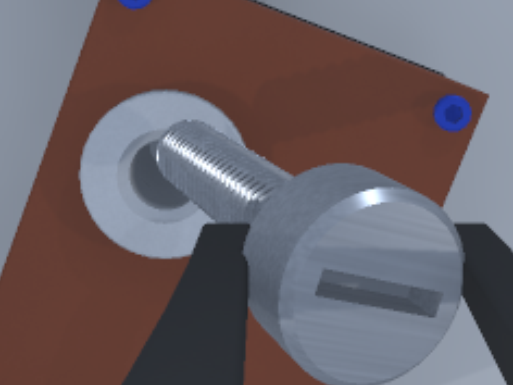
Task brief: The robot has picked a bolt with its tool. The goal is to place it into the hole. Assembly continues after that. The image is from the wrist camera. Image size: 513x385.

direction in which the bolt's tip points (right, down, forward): [-0.39, -0.20, 0.90]
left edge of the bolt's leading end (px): (155,155)
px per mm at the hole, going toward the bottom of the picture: 5.5

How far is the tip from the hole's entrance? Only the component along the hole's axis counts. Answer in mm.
Unclear when looking along the axis: roughly 0 to 18 mm. A side view would settle it.
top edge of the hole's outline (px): (164,140)

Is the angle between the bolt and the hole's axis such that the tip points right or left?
left

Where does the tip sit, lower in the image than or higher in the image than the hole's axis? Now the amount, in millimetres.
6 mm higher
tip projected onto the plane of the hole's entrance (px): (190,145)
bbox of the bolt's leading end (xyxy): [155, 119, 219, 184]
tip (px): (188,152)
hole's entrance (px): (164,176)

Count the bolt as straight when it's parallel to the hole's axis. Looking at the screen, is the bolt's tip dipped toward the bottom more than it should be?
No
